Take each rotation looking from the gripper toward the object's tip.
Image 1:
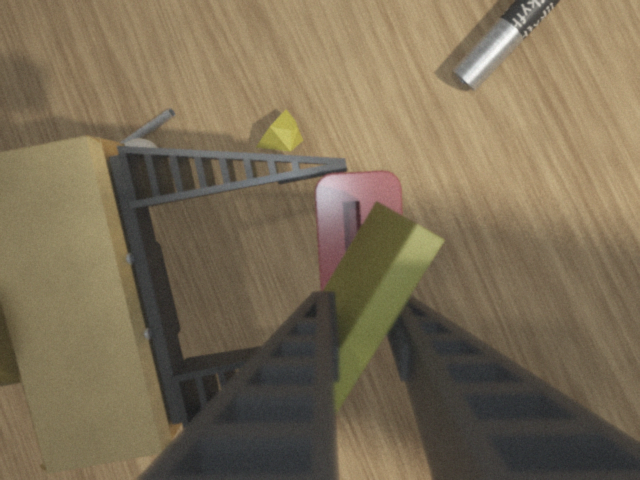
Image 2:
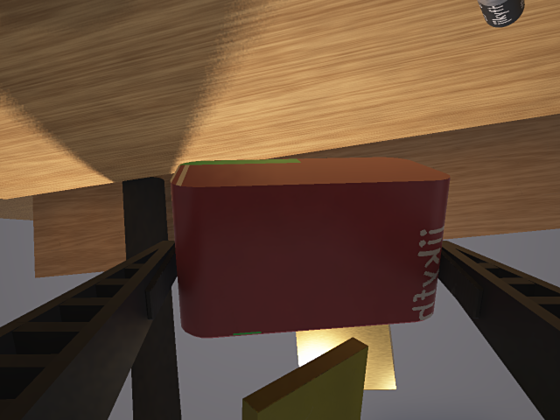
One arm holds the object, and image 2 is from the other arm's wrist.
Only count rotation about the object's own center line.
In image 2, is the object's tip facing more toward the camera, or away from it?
Toward

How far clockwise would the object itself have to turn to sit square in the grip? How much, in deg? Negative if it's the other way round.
-31
